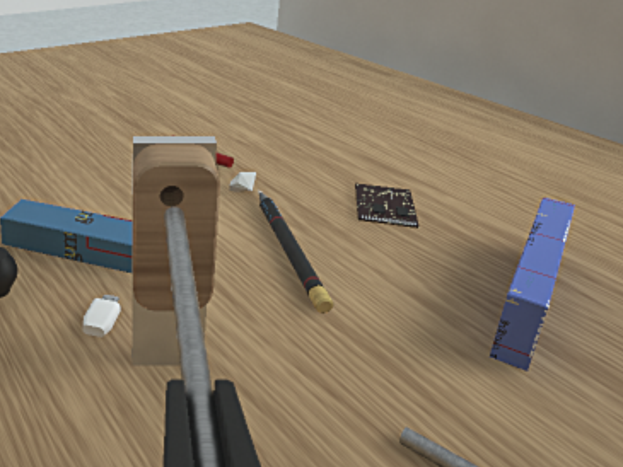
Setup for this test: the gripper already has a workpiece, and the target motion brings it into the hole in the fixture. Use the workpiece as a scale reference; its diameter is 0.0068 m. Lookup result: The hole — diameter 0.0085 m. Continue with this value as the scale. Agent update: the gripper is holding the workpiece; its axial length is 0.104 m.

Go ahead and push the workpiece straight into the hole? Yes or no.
Yes. It's lined up and straight, so slide it straight in.
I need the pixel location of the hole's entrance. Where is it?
[171, 196]
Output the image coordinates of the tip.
[174, 215]
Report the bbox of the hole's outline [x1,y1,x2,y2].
[159, 185, 183, 206]
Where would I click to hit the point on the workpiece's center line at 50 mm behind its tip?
[186, 308]
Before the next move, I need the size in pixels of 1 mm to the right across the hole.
2.8
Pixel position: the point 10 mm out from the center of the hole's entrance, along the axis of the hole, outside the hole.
[173, 209]
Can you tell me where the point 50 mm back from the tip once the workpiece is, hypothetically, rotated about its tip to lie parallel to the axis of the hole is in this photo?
[186, 308]
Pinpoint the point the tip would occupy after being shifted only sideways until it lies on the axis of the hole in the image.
[174, 216]
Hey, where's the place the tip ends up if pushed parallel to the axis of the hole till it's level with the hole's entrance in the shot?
[171, 195]
